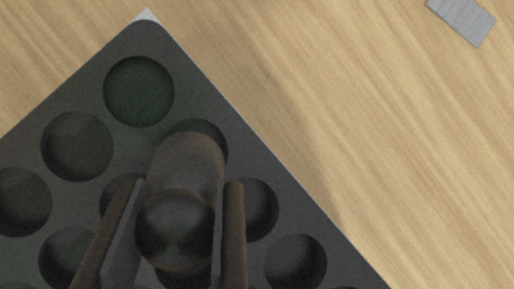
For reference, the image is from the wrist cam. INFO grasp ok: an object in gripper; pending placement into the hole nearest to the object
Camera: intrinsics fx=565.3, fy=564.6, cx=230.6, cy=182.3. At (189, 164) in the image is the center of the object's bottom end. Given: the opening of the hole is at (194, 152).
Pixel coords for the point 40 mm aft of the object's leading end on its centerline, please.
(176, 229)

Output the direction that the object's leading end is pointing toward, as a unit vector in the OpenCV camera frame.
[0.00, -0.38, 0.93]

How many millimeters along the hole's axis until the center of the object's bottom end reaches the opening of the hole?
Hard to tell from nearly end-on: probably 10 to 29 mm. A side view would settle it.

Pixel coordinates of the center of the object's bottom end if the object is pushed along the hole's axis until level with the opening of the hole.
(185, 159)

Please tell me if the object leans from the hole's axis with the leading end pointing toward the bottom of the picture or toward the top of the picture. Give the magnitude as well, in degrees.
Up, 15°

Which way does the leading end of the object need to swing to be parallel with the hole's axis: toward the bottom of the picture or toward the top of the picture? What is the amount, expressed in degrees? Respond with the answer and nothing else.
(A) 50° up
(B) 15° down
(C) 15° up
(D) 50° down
B

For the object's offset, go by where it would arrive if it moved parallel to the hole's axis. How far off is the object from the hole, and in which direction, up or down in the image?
2.2 mm down

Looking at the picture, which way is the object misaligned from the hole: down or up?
Down

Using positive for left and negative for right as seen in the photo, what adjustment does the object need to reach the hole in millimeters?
-2.6 mm

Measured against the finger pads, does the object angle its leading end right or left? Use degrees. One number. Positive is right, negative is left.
0

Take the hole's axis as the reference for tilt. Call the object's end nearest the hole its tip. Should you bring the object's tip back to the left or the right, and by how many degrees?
The left, 8°
